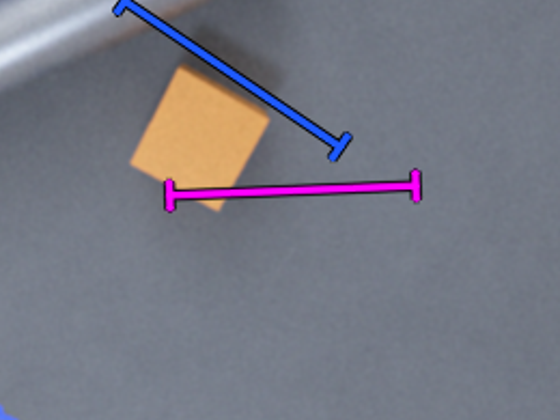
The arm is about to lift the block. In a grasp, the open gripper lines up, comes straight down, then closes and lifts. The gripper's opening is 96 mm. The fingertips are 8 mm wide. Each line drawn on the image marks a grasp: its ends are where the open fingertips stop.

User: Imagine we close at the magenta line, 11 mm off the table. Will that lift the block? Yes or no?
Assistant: No
